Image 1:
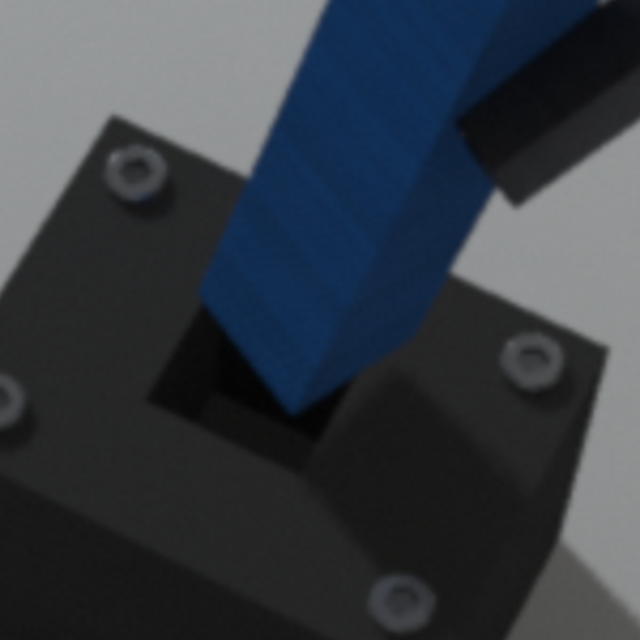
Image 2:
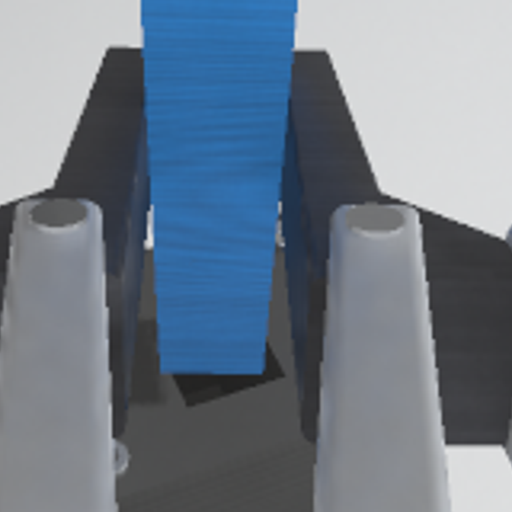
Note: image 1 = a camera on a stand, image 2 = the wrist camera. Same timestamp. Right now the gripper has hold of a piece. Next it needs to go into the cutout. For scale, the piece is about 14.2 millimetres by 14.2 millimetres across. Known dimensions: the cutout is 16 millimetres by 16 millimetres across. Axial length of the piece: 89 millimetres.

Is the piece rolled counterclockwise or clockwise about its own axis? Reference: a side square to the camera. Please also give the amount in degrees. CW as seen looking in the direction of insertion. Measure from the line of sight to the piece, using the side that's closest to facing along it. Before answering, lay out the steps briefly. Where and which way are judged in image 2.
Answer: Across its lower end, its midline runs from (162, 326) to (262, 328)
Square to the camera, that would run from (162, 326) to (262, 328)
So it's rolled about 0°
Answer: 0°

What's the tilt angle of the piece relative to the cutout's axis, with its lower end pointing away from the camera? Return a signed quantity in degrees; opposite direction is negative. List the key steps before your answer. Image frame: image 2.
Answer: If it were straight, the piece would be seen about 36° from end-on
It's seen about 28° from end-on
Its top leans 36 - 28 = 8° closer to the camera, so its lower end points farther from the camera
Answer: 8

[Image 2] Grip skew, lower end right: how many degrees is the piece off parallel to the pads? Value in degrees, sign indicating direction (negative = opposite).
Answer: 0

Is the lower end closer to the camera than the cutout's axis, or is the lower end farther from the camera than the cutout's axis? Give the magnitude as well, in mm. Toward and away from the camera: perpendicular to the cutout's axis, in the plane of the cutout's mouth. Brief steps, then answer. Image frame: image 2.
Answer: Image 2: lower end at (212, 327), cutout at (215, 348)
Image 1: lower end at (305, 316), cutout at (261, 369)
Let g be the gap along the axis, d the offset away from image 2's camera, and s the offset to the right in image 2
s ≈ -1.1 mm
In image 2 it looks 2.7 mm out along the axis: 0.57 g + 0.82 d = 2.7
In image 1 it looks 5.2 mm out along the axis: 0.46 g - 0.49 d + 0.74 s = 5.2
Solving: g = 9.5 mm, d = -3.3 mm
Answer: Closer, 3.3 mm

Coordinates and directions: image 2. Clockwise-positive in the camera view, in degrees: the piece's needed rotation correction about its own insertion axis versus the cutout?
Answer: -24°

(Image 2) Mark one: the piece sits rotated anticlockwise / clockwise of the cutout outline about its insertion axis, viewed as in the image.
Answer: clockwise
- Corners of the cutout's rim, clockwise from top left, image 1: (224, 265), (377, 338), (299, 476), (144, 400)
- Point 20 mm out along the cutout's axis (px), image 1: (272, 265)
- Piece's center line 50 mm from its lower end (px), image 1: (443, 39)
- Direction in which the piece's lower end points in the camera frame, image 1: [-0.18, 0.50, 0.85]
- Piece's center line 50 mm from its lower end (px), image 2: (216, 109)
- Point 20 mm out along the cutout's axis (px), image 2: (233, 266)
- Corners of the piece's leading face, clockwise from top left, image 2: (163, 283), (261, 285), (262, 374), (160, 372)
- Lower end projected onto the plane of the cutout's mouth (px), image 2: (203, 364)
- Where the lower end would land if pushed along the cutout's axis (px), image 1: (299, 364)

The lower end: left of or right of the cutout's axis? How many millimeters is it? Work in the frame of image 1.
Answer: Right, 3.4 mm

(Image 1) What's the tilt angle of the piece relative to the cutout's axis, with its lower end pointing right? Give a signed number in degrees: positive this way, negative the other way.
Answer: -10

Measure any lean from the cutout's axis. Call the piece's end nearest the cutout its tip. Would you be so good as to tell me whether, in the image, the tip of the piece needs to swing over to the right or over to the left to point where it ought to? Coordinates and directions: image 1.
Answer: It needs to swing 10° over to the right.
